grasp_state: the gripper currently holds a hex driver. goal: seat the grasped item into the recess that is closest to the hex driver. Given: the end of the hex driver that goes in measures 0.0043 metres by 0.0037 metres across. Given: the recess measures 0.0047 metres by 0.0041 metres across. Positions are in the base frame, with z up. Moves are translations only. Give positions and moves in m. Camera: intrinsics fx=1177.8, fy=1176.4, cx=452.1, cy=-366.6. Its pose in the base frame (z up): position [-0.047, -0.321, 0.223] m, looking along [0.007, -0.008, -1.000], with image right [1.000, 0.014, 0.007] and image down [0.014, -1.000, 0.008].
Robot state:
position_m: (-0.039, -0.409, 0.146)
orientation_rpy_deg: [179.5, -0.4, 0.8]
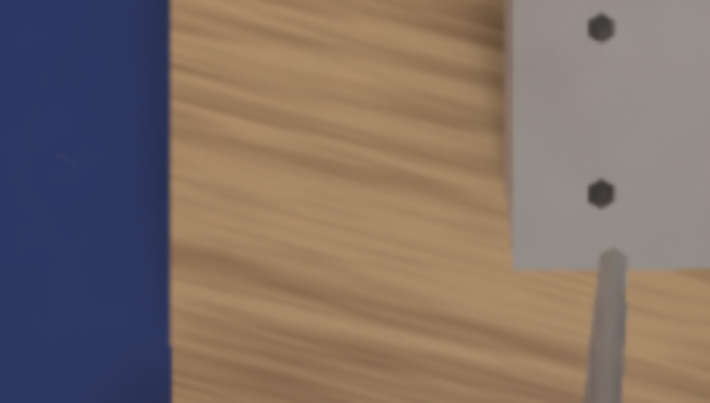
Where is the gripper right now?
(-0.039, -0.409, 0.146)

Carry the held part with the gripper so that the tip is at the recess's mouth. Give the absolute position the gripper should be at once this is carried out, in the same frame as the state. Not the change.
(-0.038, -0.409, 0.127)
